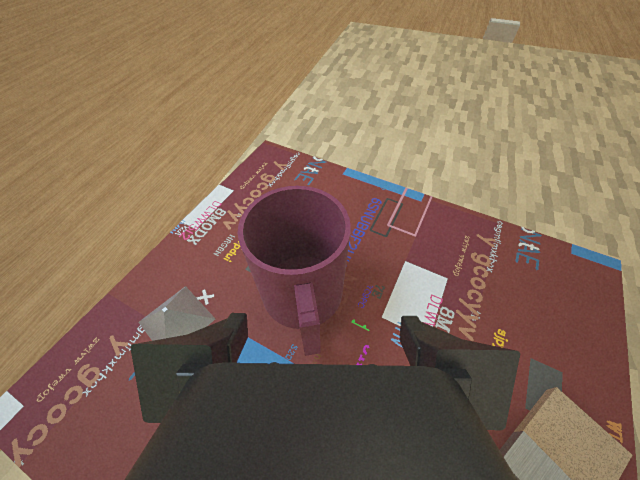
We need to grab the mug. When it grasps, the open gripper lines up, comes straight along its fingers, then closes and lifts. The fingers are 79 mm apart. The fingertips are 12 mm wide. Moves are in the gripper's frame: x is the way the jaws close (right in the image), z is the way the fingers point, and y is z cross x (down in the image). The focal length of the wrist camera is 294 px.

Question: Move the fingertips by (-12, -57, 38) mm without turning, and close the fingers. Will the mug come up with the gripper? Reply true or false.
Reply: false
